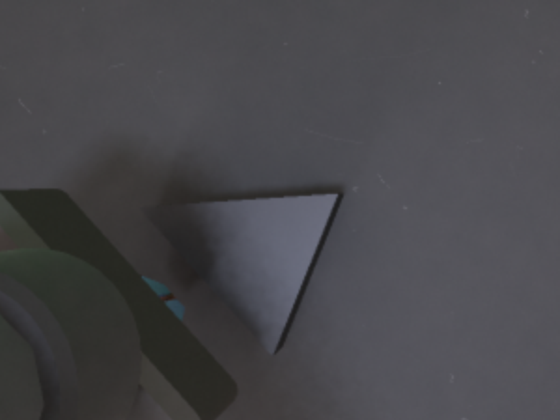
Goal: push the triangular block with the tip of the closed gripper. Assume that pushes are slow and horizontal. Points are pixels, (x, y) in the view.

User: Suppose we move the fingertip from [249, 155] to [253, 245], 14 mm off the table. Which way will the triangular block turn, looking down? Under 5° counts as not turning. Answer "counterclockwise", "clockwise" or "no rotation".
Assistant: no rotation
